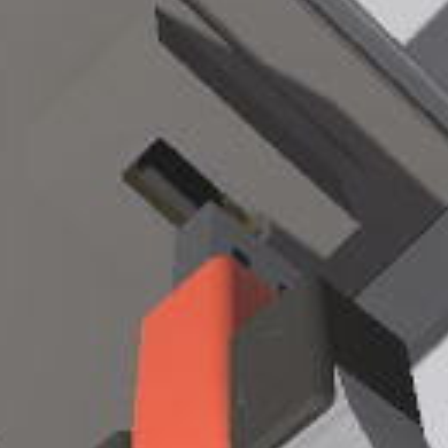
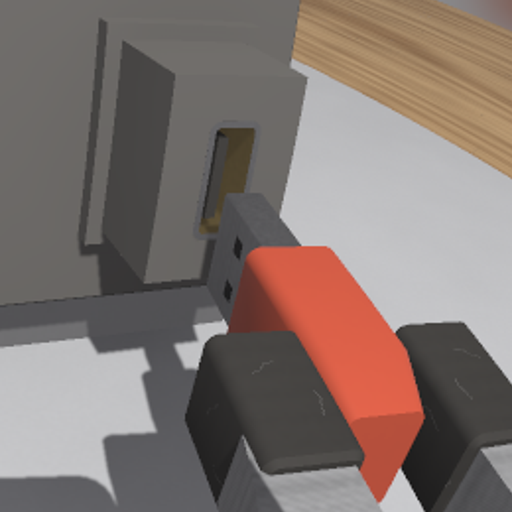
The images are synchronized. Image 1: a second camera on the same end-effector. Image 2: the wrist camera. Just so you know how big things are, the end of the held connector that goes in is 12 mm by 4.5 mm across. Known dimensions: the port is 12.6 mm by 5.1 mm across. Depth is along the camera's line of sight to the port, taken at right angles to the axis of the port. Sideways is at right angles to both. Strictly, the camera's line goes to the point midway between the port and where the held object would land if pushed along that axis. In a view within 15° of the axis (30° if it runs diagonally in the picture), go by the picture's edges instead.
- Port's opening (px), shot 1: x=192, y=203
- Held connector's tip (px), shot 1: x=244, y=256
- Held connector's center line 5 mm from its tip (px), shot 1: x=245, y=288
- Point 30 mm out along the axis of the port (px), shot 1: x=216, y=365
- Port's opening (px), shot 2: x=227, y=181
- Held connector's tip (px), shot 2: x=233, y=240
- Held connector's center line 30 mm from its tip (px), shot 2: x=349, y=435
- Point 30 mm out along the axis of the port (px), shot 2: x=396, y=339
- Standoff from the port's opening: 3 mm
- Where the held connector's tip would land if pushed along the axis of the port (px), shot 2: x=219, y=227
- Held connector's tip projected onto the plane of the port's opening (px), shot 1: x=241, y=242
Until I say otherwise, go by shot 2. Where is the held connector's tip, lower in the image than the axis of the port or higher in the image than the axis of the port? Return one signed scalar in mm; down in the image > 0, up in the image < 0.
4
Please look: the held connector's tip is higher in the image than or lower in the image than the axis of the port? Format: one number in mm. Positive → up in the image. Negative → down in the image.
-4
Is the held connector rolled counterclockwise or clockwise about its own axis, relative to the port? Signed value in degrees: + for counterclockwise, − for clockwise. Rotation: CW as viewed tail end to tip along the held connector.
2
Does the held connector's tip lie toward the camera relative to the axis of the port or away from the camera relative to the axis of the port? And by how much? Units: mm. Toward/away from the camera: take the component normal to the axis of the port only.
Away, 4 mm
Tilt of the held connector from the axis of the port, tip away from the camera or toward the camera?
Away
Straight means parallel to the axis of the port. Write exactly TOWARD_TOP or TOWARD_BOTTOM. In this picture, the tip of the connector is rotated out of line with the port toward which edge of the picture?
TOWARD_TOP
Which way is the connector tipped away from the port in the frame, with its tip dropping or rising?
rising
